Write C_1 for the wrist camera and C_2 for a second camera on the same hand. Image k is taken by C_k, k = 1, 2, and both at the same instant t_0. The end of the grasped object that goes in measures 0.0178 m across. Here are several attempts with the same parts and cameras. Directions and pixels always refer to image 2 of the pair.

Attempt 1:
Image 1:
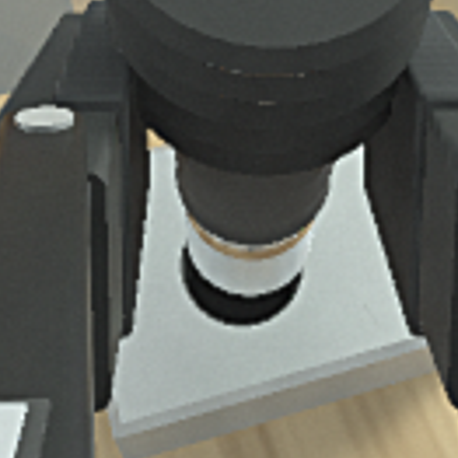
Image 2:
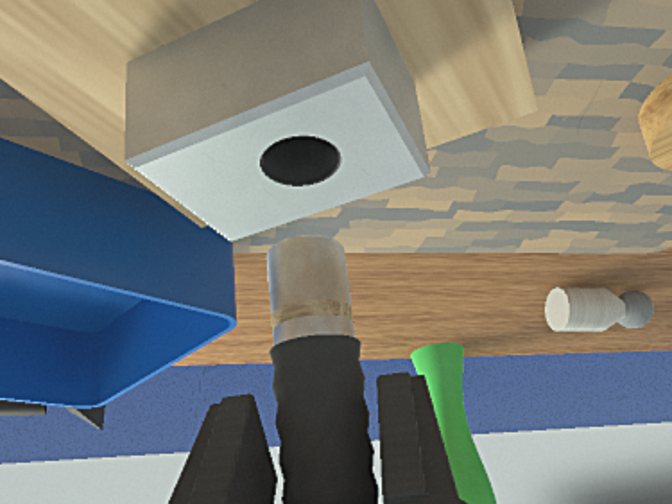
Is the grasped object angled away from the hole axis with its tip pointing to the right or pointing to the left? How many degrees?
0°
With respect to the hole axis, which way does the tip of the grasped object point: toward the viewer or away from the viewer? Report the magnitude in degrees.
Toward, 4°
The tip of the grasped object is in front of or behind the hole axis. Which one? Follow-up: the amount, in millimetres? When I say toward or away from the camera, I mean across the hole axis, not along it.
In front, 2.8 mm
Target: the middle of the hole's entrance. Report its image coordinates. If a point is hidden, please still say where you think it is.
(300, 162)
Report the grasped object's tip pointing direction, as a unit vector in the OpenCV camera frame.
[-0.12, -0.95, 0.28]

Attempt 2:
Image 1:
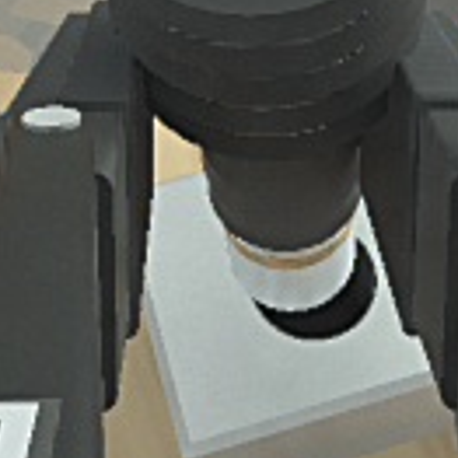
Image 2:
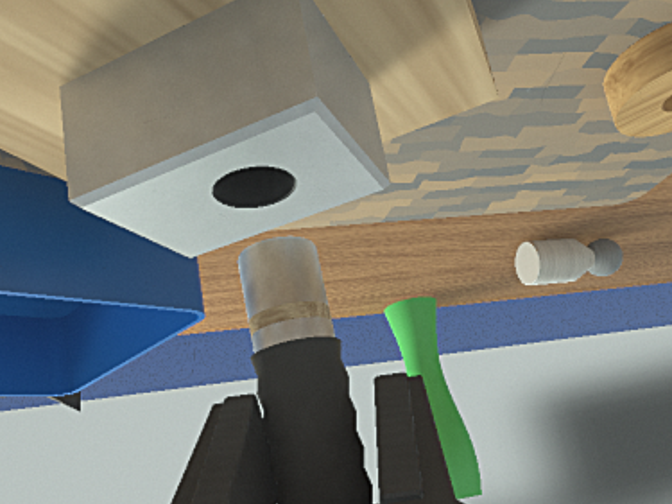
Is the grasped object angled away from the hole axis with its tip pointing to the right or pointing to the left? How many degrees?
Left, 2°
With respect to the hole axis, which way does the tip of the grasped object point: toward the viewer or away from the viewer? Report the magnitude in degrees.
Toward, 1°
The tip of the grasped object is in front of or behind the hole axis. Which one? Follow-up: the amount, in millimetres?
In front, 3.9 mm
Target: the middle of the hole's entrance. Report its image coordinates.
(254, 188)
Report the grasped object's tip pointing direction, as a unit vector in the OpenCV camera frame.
[-0.21, -0.95, 0.23]

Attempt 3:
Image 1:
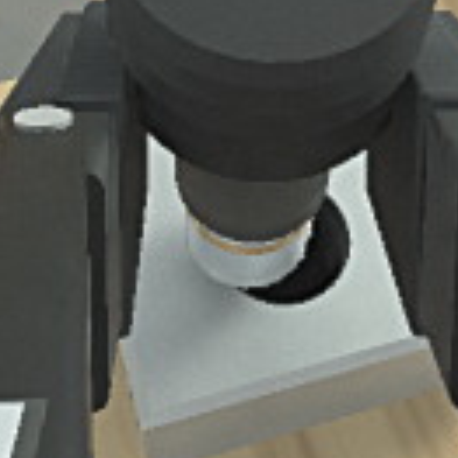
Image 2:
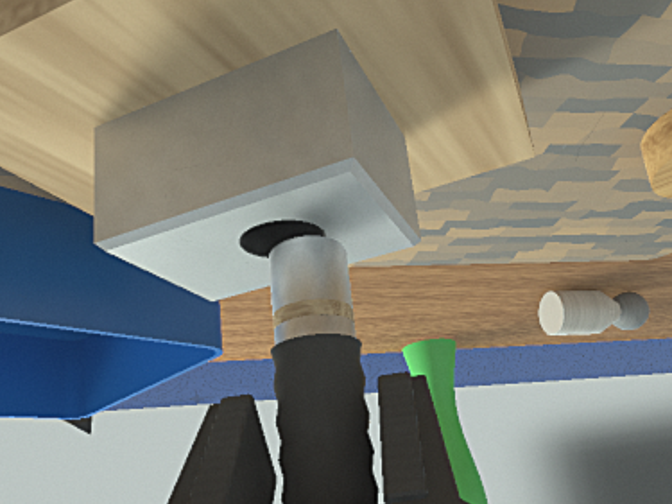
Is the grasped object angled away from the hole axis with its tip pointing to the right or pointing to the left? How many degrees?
Right, 1°
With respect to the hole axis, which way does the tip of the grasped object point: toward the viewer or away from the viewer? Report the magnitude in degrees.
Away, 2°
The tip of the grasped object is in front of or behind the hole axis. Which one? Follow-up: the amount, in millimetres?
In front, 0.9 mm
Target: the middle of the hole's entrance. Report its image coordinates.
(282, 240)
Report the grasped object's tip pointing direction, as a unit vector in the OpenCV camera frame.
[-0.11, -0.95, 0.31]

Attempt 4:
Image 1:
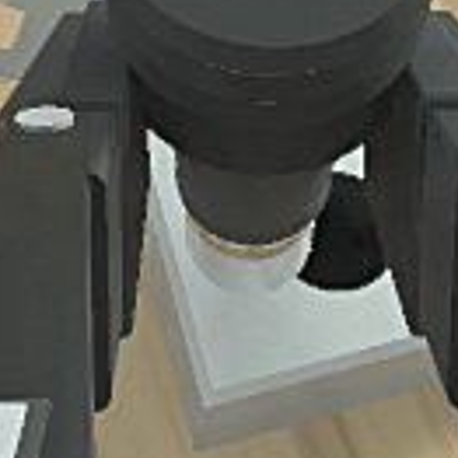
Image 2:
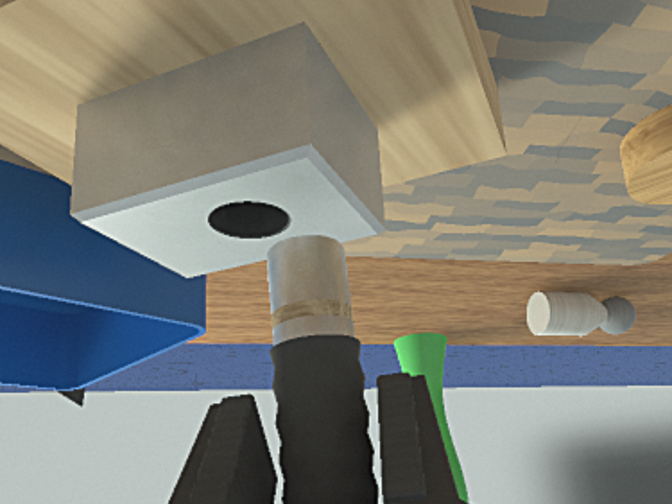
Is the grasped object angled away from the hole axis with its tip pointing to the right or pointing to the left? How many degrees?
Left, 3°
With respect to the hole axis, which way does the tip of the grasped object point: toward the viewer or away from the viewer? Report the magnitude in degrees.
Away, 1°
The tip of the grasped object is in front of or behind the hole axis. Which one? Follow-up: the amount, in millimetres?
In front, 9.0 mm
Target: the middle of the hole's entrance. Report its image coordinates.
(249, 221)
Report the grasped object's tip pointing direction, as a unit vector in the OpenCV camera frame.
[-0.12, -0.95, 0.28]

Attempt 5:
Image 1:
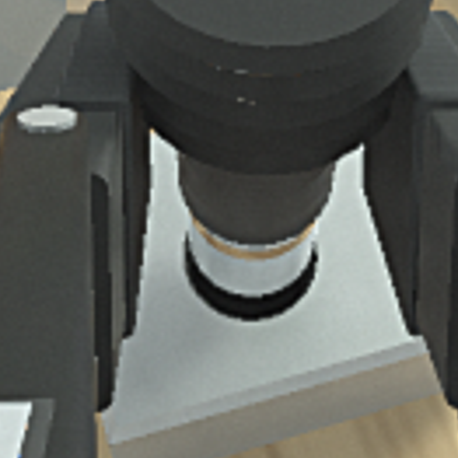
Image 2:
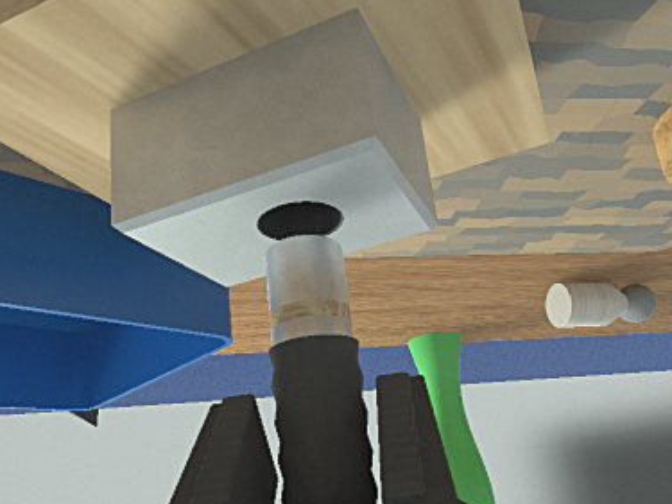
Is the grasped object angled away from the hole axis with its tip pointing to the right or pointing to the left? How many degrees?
0°
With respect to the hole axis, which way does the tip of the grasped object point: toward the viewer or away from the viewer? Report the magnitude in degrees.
0°
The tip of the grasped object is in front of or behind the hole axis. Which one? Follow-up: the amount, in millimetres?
Behind, 0.1 mm
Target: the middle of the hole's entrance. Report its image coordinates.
(300, 222)
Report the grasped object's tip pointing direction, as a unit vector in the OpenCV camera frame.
[-0.12, -0.95, 0.28]

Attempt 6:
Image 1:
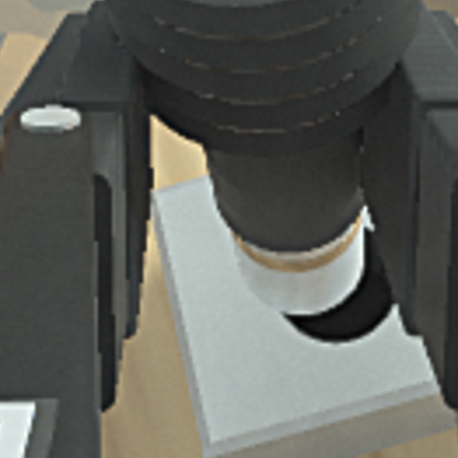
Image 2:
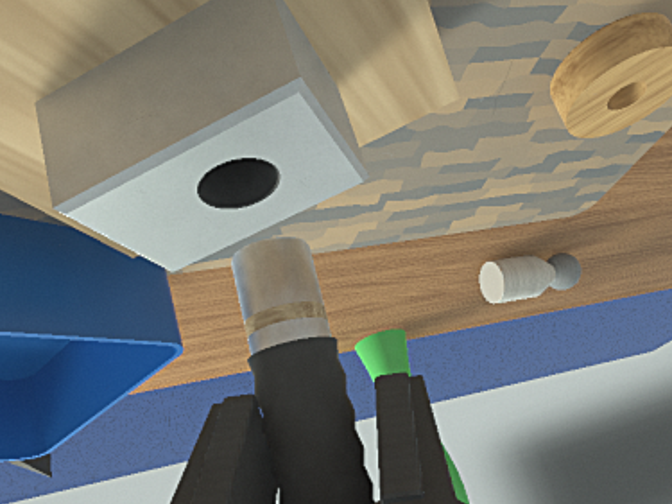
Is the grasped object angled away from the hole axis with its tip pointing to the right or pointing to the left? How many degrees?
Right, 3°
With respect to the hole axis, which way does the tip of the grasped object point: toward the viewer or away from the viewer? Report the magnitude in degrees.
Toward, 7°
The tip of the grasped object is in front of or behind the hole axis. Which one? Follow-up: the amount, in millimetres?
In front, 3.5 mm
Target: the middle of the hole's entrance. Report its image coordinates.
(239, 184)
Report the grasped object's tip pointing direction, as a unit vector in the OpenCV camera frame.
[-0.24, -0.95, 0.21]
